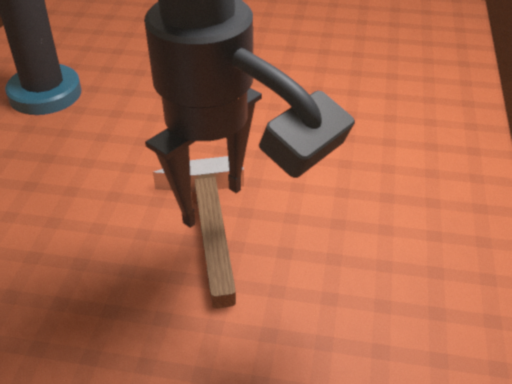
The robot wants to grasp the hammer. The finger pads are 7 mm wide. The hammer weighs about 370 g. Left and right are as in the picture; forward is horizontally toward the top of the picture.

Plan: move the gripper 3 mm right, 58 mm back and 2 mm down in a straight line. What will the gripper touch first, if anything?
Nothing
